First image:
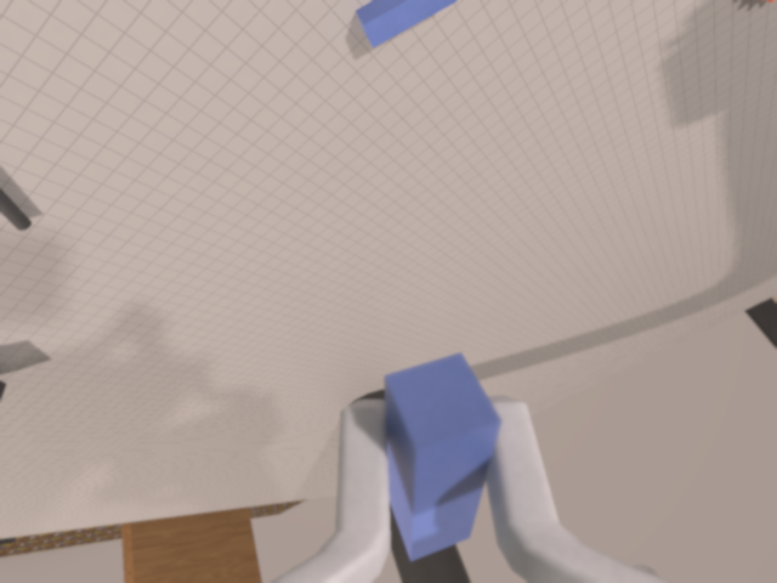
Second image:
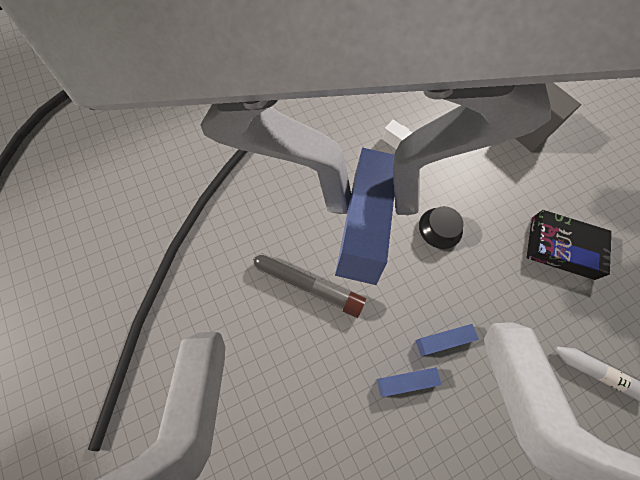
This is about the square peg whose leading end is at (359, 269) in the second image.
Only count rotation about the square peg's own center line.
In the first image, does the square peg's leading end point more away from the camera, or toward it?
away
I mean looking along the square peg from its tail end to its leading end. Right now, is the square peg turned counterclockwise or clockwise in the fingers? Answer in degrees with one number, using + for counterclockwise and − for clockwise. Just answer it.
18
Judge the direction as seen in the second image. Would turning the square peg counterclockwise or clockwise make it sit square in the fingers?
counterclockwise
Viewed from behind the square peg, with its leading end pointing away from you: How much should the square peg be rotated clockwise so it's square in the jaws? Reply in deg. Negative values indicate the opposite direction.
18
